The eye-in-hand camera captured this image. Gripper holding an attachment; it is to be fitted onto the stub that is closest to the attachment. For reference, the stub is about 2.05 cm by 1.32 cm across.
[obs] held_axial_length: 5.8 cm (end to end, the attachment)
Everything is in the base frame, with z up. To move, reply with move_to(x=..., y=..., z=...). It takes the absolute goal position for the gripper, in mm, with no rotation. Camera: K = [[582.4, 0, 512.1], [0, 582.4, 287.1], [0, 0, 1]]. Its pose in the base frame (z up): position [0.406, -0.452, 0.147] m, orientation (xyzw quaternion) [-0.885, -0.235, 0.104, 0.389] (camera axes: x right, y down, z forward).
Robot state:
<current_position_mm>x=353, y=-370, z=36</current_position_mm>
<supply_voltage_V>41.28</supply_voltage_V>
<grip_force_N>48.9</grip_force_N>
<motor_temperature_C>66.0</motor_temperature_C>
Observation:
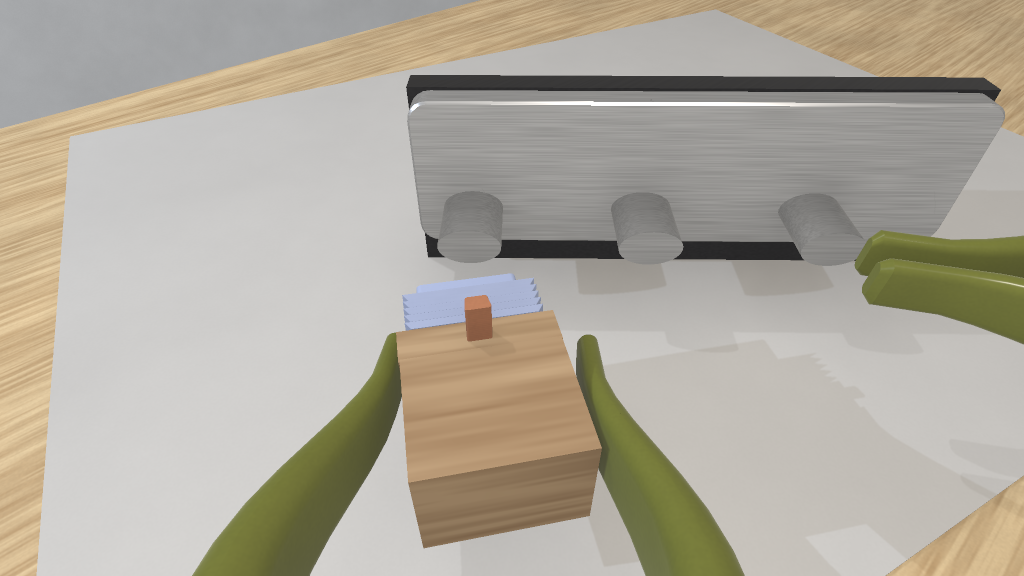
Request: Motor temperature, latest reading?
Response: 66.0 C
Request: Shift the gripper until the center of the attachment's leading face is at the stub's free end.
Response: move_to(x=336, y=-343, z=30)
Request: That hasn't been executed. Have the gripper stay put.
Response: move_to(x=353, y=-370, z=36)
